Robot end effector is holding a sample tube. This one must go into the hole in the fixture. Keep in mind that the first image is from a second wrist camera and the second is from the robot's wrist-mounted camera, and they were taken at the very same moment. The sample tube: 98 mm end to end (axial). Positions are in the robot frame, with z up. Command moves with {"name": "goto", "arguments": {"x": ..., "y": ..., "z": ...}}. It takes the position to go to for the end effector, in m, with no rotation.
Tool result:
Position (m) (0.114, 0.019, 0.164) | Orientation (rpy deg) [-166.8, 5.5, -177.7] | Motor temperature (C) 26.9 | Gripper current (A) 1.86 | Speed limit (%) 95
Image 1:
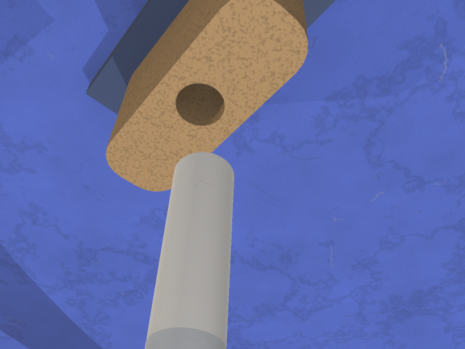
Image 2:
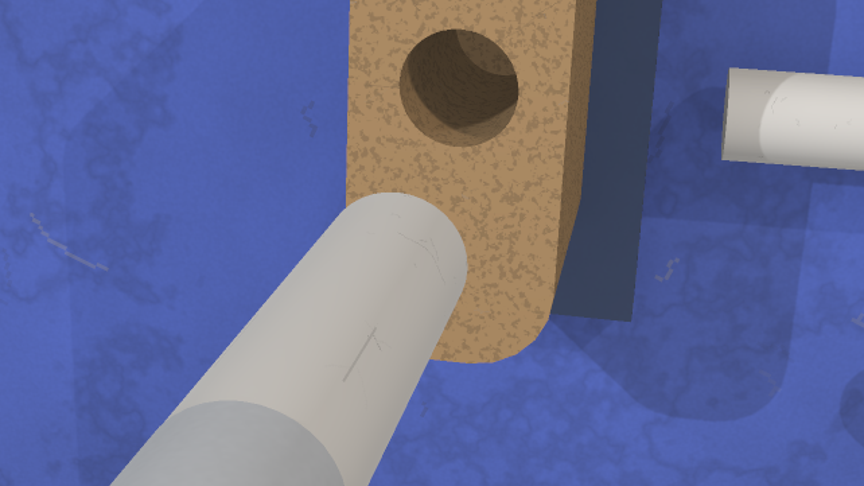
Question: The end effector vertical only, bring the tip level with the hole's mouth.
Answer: {"name": "goto", "arguments": {"x": 0.114, "y": 0.019, "z": 0.123}}
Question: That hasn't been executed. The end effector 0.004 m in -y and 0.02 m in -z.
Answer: {"name": "goto", "arguments": {"x": 0.114, "y": 0.015, "z": 0.144}}
